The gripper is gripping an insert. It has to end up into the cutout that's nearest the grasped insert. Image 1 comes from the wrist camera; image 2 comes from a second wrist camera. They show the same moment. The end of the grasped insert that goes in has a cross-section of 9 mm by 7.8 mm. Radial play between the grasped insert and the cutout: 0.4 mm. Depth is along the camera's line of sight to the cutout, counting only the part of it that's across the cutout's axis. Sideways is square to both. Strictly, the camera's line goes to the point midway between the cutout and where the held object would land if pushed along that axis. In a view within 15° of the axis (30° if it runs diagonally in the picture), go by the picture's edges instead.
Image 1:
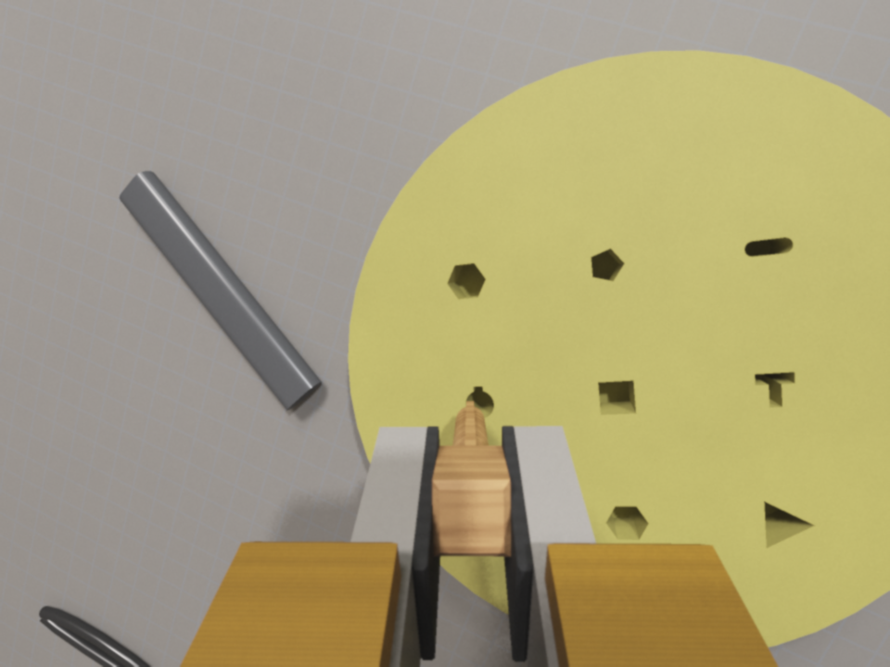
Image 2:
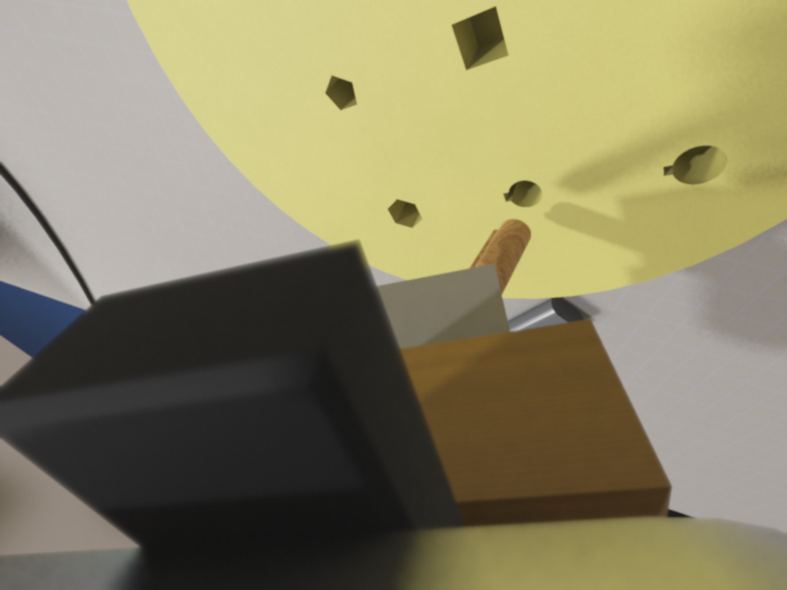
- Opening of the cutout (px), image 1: [479, 404]
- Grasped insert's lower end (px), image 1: [470, 420]
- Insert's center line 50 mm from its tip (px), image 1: [471, 490]
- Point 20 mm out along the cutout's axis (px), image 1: [466, 426]
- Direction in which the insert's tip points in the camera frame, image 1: [0.04, -0.03, 1.00]
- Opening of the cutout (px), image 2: [525, 194]
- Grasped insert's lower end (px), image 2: [515, 233]
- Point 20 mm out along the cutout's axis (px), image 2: [511, 246]
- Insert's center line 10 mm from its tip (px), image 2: [502, 255]
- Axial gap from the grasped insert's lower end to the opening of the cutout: 15.4 mm
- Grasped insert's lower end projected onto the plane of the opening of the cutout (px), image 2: [525, 194]
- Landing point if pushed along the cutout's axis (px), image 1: [479, 404]

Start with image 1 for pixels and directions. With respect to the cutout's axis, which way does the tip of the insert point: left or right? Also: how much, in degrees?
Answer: Left, 6.8 deg

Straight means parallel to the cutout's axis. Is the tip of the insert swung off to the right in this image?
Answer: No.

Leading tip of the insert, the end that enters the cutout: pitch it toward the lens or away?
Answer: Toward the lens

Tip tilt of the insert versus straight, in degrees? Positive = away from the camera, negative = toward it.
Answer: +10.1°

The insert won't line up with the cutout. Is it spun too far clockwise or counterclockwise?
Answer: It's spun 5.1° too far clockwise.

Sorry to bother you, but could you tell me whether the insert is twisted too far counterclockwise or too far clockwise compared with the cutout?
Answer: Clockwise
